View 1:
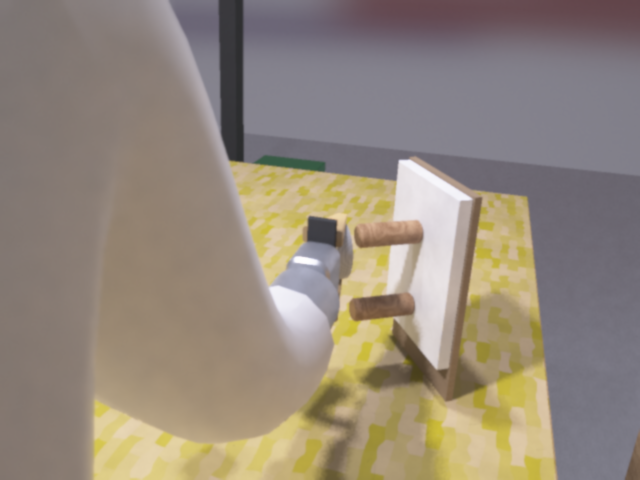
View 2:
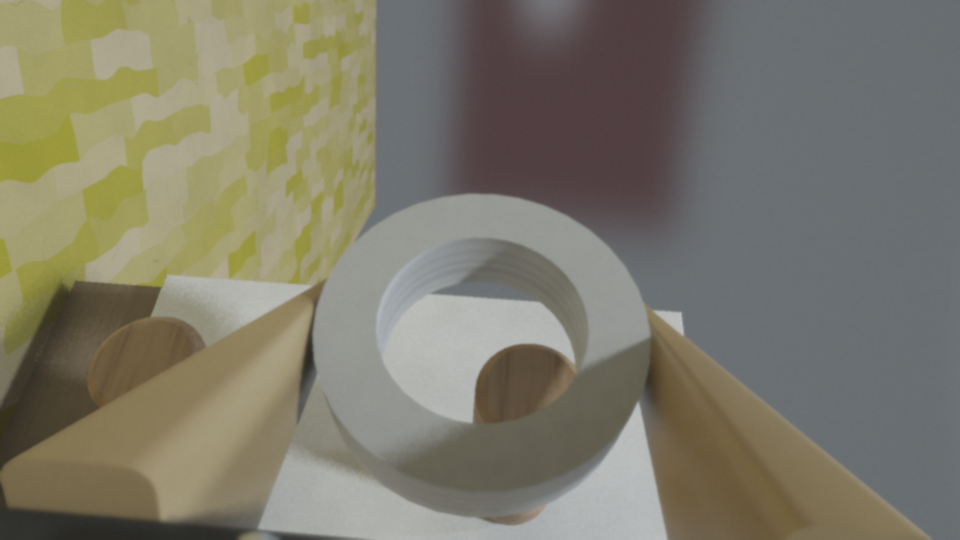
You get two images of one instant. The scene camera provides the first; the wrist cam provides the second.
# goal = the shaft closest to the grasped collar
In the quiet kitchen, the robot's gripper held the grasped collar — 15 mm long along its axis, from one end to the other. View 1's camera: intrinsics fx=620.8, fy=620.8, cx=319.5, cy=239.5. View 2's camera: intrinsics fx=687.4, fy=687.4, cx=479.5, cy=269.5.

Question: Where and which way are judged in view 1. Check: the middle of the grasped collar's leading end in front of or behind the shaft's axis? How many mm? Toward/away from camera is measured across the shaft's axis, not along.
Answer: Behind, 2.8 mm
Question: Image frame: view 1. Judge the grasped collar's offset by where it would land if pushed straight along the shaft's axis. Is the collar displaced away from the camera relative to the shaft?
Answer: Yes
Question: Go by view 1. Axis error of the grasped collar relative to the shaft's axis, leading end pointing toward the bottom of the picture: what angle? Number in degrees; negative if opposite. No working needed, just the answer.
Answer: 0
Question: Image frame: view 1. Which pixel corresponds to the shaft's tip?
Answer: (357, 236)
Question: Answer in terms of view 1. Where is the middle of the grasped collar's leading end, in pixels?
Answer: (343, 248)
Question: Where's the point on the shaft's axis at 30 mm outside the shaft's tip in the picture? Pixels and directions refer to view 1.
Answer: (326, 238)
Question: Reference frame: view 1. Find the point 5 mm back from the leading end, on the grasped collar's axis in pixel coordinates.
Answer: (338, 249)
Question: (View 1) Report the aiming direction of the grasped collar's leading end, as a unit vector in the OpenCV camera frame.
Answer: [0.95, -0.07, 0.29]
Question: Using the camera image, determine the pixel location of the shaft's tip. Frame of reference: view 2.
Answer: (532, 389)
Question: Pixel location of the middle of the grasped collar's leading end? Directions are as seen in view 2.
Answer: (479, 362)
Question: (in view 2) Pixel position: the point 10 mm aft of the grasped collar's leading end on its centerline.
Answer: (481, 335)
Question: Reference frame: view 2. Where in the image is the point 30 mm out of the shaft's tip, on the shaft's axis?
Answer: (550, 313)
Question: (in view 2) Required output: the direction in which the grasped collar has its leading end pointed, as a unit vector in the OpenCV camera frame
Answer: [-0.04, 0.56, 0.83]
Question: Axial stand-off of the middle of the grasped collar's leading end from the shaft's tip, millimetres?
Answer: 14.0 mm
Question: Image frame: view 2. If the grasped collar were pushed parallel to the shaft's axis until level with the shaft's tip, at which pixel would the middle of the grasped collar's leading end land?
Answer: (477, 393)
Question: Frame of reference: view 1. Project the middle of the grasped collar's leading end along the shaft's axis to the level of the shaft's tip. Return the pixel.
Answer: (357, 247)
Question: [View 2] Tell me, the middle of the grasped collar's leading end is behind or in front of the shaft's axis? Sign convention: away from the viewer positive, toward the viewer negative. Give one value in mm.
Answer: -3.0
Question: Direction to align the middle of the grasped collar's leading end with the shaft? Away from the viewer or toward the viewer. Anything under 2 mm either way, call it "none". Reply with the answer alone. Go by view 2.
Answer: Away
